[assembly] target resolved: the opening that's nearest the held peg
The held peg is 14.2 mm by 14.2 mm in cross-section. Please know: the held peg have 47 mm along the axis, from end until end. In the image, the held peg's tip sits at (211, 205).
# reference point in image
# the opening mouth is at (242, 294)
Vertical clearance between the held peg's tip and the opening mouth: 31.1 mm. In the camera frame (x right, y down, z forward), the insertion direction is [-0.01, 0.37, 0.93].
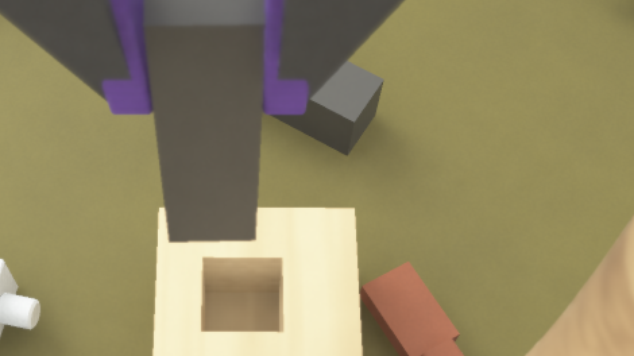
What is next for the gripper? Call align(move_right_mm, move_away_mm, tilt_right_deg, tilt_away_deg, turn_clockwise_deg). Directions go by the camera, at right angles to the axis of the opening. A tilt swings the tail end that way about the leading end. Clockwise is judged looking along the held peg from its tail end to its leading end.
align(5.2, -2.3, -1, -5, 2)
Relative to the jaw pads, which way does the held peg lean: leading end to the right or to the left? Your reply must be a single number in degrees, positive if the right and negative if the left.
-1
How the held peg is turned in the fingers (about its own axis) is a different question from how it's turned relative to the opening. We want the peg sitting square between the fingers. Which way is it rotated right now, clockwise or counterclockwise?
Right now it's rotated counterclockwise, by 2°.
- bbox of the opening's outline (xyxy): [200, 257, 283, 332]
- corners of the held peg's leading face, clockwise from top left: (168, 171), (252, 169), (255, 240), (168, 242)
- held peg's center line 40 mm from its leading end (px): (205, 24)
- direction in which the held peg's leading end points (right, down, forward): [-0.01, 0.44, 0.90]
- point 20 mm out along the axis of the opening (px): (242, 247)
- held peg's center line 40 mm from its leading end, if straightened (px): (202, 44)
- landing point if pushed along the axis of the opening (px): (216, 283)
